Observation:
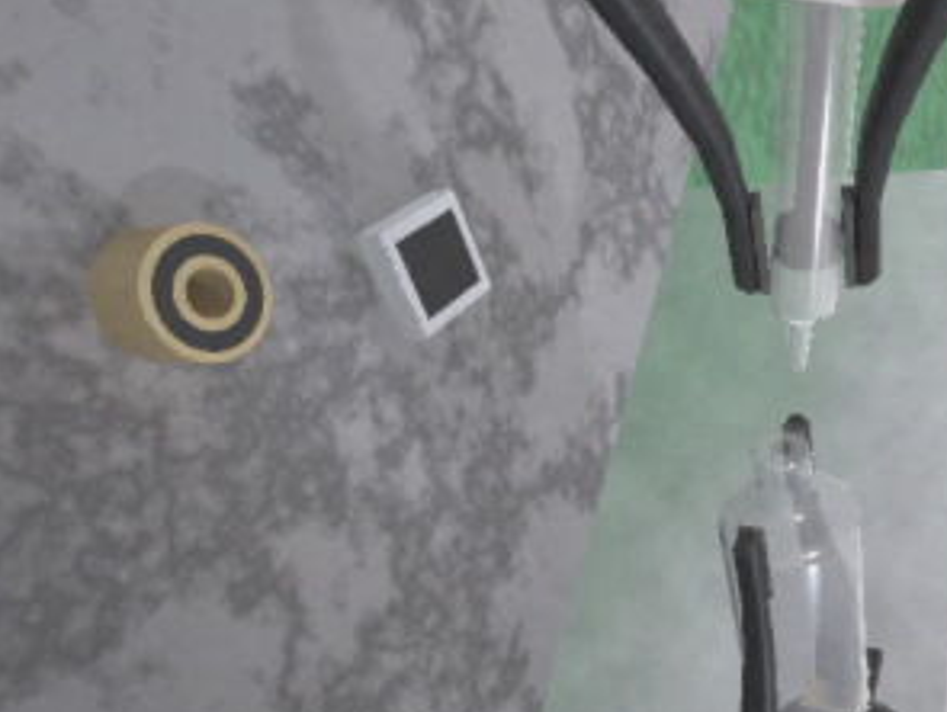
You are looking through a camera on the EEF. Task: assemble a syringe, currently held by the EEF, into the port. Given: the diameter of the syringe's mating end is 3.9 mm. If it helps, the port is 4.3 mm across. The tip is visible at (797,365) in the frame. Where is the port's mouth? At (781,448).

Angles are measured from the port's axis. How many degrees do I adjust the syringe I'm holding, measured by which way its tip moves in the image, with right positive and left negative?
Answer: 8°

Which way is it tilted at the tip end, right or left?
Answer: left

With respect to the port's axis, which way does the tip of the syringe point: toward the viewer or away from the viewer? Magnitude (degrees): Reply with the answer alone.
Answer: 0°
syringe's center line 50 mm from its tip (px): (818,76)
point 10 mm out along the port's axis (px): (776,406)

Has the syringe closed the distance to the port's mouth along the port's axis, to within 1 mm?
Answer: no
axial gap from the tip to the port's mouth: 18.9 mm
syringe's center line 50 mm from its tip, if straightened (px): (771,77)
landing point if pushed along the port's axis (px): (804,447)
